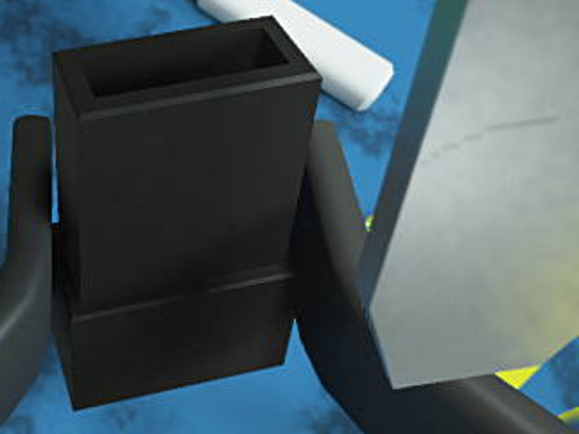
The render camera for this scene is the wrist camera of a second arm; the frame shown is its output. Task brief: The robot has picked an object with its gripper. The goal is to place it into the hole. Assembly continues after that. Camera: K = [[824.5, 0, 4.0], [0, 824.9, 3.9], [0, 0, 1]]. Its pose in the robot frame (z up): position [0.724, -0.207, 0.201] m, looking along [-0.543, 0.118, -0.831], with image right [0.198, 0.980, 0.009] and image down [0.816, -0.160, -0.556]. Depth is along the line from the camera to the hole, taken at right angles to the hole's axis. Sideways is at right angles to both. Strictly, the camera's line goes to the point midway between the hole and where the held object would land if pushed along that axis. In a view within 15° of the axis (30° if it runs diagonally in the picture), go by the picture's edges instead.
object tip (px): (462, 370)
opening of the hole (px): (182, 61)
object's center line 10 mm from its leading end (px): (523, 242)
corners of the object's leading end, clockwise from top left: (386, 374), (530, 352), (540, 366), (393, 388)
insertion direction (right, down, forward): [0.06, 0.82, 0.58]
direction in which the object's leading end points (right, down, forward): [0.07, 0.81, 0.59]
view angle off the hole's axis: 51 degrees

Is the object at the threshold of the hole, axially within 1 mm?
no
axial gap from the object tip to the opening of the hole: 0.69 cm

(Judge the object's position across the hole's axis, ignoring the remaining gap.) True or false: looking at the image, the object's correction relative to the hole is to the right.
False

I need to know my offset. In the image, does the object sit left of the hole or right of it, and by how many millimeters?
Right of it, 19.9 mm

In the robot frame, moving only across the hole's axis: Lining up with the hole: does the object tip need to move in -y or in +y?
-y

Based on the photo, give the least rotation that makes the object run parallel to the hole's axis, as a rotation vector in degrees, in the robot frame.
[0, -1, 0]

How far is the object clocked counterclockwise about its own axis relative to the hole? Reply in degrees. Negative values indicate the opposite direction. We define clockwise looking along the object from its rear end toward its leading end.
-4

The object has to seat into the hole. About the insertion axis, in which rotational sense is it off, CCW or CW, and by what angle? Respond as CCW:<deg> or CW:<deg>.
CW:4

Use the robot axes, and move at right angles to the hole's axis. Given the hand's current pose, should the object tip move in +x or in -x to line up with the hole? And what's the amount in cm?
-x, 3.19 cm

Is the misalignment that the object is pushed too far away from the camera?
No

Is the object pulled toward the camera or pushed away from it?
pulled

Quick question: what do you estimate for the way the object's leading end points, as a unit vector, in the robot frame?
[0.35, 0.01, -0.94]

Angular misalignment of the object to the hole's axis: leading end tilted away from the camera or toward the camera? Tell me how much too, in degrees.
away, 1 degree

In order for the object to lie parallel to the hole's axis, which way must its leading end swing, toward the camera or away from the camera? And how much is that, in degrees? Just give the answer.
toward, 1 degree
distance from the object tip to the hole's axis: 3.43 cm
